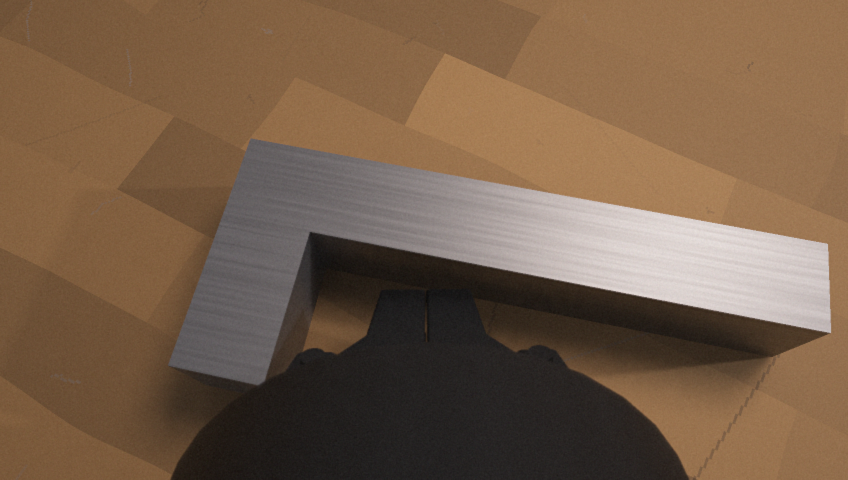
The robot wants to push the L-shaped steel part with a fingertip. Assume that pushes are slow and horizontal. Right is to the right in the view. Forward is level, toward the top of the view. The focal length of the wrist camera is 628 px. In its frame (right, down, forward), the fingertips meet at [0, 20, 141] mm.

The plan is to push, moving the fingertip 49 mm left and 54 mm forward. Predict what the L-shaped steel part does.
It slides, and turns clockwise by about 35° (seen from above).

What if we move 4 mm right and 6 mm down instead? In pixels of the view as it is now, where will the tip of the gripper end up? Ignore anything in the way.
[444, 337]

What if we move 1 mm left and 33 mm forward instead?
[421, 200]

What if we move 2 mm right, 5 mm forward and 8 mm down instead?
[435, 320]
